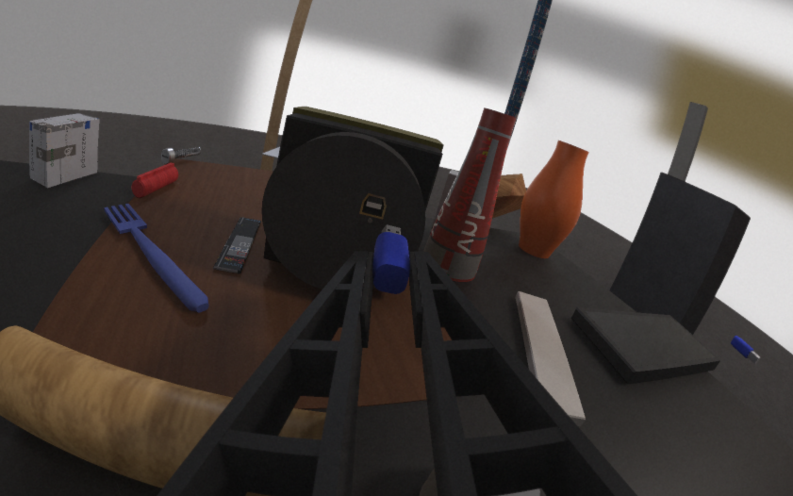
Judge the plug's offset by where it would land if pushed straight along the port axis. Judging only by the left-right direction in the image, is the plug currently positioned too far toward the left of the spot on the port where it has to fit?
No
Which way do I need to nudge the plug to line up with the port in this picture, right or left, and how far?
Left, 8.0 mm
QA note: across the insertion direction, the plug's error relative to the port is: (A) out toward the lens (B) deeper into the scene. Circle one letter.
B
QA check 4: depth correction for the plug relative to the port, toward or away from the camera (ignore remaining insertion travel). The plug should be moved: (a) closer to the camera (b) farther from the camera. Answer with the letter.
a
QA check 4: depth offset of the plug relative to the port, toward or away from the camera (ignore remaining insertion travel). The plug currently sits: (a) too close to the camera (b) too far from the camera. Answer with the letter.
b
